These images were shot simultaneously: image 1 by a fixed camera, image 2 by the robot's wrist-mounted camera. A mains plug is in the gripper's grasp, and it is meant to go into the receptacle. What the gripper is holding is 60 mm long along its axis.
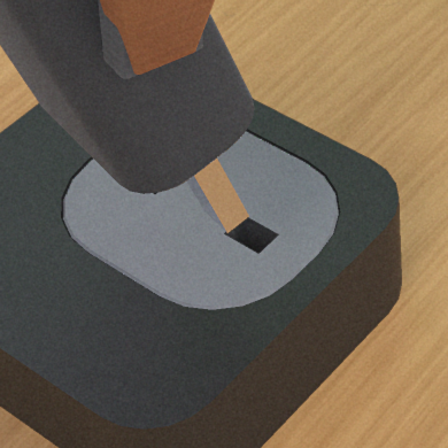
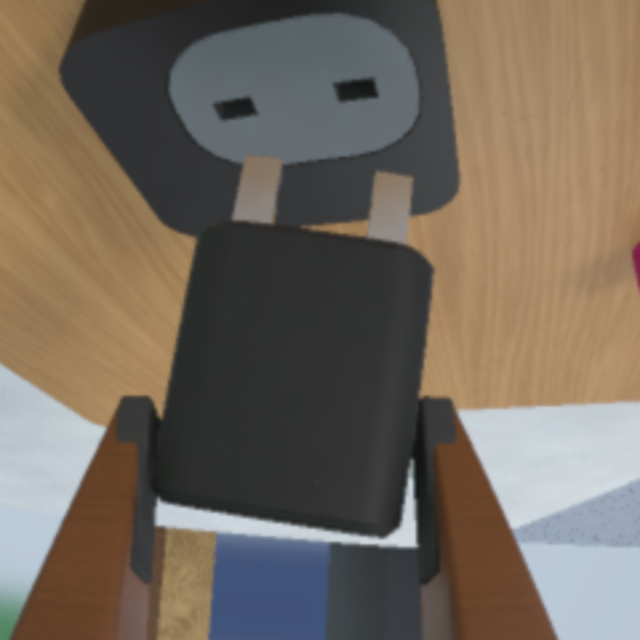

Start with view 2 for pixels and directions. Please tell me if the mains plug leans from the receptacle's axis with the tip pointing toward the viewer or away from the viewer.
Toward
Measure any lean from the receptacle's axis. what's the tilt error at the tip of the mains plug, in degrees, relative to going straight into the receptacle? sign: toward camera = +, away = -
+13°
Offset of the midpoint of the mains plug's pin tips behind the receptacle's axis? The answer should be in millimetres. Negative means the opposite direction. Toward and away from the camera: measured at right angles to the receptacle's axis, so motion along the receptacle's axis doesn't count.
3.8
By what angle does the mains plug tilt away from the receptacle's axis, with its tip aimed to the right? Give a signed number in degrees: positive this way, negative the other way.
6
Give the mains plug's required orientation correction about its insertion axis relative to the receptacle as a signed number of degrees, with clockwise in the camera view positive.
-15°
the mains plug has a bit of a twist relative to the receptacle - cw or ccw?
cw
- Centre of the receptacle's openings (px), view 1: (199, 204)
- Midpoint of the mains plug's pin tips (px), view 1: (189, 179)
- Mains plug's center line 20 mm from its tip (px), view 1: (134, 87)
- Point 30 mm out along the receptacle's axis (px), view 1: (171, 60)
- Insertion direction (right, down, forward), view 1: [0.04, 0.65, 0.76]
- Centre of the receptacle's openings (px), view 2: (294, 98)
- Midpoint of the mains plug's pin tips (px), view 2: (329, 167)
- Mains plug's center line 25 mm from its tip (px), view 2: (308, 304)
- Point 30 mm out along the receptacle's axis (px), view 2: (287, 232)
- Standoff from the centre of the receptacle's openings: 13.1 mm
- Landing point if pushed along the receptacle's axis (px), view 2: (329, 115)
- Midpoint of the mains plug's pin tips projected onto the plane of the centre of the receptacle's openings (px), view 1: (200, 238)
